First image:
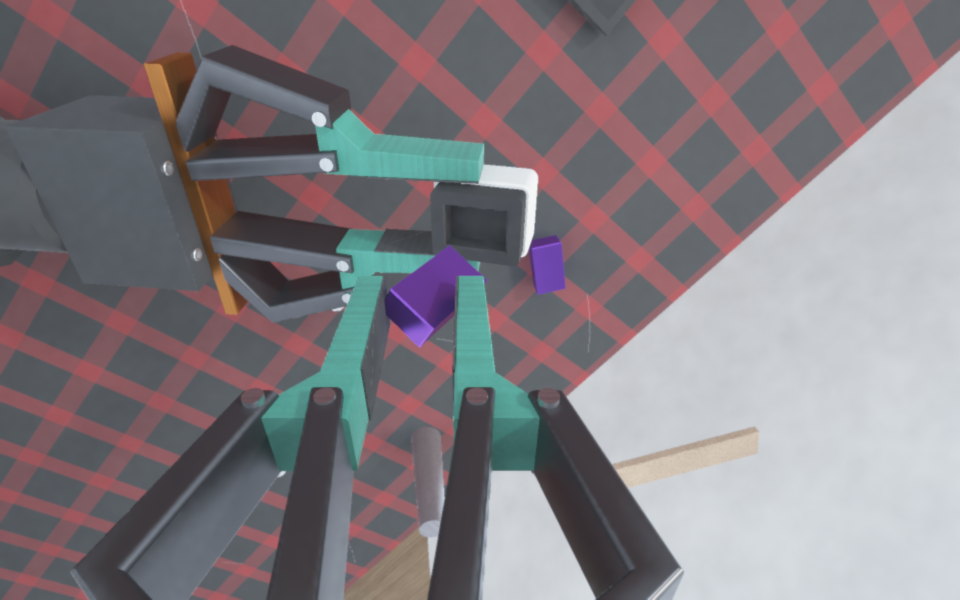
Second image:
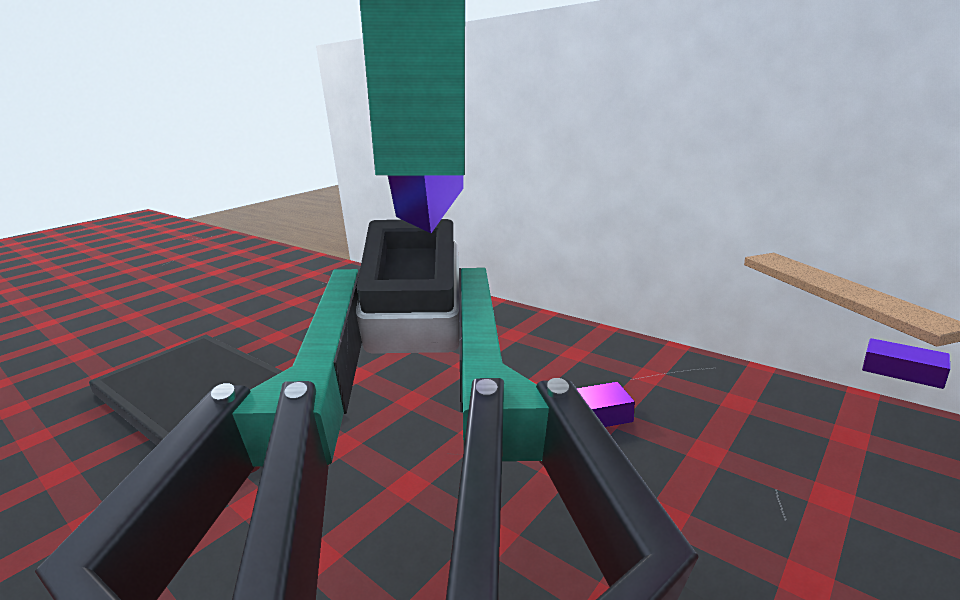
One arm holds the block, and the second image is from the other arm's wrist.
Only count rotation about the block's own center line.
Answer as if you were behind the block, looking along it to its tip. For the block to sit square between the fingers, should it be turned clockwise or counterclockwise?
Counterclockwise
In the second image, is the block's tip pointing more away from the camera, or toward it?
Away
